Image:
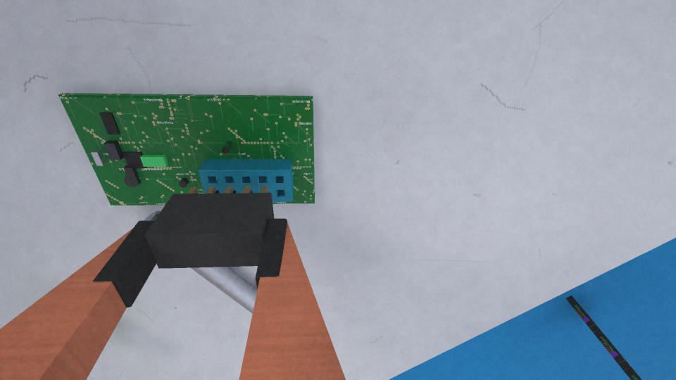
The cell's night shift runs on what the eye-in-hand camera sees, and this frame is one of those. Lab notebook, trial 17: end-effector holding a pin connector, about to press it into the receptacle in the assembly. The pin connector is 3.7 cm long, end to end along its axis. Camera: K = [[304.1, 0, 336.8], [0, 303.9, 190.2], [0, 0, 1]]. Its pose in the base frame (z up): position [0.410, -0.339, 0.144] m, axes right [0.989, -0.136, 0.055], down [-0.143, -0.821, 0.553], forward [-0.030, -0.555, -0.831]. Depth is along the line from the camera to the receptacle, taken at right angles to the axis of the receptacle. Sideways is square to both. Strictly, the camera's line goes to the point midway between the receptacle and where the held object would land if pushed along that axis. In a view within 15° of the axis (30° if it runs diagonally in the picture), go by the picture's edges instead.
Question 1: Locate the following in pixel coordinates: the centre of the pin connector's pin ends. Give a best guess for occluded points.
(231, 195)

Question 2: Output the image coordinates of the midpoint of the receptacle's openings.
(247, 187)

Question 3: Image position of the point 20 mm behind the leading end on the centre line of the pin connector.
(220, 222)

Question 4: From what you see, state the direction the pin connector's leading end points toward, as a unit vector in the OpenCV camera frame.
[-0.06, -0.55, 0.83]

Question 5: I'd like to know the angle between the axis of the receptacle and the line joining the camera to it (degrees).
35.0

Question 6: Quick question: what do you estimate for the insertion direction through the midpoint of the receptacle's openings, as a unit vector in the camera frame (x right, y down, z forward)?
[-0.05, -0.55, 0.83]

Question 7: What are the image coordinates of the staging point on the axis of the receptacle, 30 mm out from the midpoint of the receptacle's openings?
(233, 226)

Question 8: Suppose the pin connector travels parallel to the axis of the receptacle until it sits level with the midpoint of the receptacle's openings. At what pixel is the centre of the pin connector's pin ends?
(235, 187)

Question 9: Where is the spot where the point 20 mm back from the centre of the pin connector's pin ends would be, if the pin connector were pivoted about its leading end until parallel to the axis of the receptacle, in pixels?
(220, 222)

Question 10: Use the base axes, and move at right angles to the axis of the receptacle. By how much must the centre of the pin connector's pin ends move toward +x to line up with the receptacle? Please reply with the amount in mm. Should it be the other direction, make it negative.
+5.6

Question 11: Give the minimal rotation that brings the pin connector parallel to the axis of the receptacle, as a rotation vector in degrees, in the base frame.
[0, 0, 0]

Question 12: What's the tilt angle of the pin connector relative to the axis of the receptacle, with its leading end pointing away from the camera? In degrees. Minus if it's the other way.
+0.3

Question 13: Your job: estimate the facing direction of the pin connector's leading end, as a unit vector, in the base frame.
[-0.01, 0.00, -1.00]

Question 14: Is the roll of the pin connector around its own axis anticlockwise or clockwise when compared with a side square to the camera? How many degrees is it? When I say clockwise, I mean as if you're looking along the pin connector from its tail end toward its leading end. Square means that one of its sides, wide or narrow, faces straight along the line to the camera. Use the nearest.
26.2 deg anticlockwise

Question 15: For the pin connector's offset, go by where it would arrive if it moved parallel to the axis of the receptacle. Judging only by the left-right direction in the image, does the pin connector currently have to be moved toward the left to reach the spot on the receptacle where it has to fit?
No

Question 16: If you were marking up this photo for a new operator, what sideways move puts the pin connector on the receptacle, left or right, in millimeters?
Right, 5.2 mm
